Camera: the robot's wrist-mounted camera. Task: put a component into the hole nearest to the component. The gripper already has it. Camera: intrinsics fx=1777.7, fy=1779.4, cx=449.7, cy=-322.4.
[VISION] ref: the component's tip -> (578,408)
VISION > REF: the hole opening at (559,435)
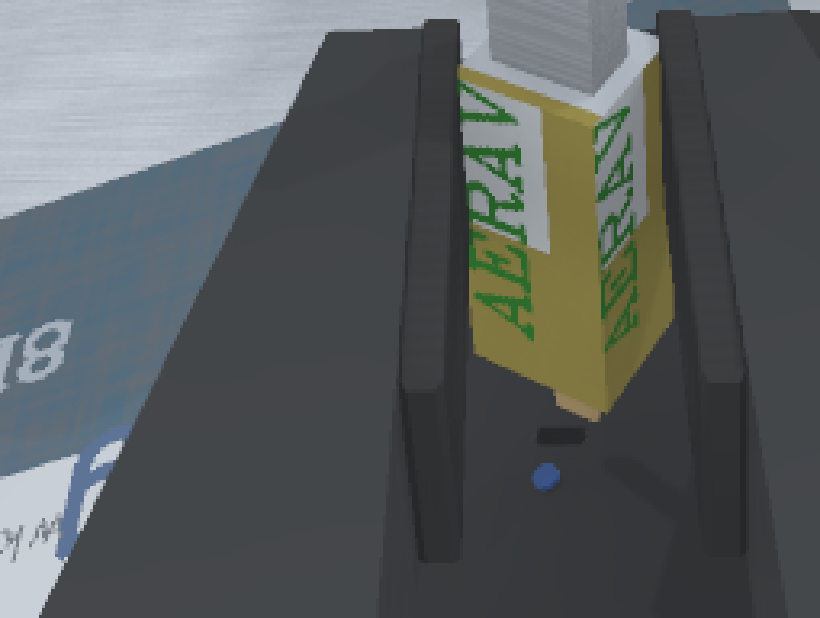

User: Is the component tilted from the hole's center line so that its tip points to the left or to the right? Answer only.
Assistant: left
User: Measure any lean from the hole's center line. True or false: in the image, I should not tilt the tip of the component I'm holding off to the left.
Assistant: True
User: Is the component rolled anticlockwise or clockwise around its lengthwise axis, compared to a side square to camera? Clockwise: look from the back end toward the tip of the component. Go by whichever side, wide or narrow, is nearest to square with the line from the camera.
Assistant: clockwise
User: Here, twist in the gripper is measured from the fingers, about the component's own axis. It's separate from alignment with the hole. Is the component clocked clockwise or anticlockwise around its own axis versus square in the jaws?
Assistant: clockwise
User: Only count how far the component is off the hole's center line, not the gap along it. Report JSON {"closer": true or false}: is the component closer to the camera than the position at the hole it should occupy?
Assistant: {"closer": true}
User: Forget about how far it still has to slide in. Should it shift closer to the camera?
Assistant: No
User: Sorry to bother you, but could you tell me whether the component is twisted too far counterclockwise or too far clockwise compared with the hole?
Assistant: Clockwise
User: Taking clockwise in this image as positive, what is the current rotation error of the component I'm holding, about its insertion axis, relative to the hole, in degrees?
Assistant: +14°
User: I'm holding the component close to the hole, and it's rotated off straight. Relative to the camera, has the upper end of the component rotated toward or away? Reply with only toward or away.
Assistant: toward
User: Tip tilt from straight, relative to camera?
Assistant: 6° away from the camera.
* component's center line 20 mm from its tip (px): (567,202)
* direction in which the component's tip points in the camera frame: [0.07, 0.90, 0.43]
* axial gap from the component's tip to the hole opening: 2.8 mm
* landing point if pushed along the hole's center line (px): (591,433)
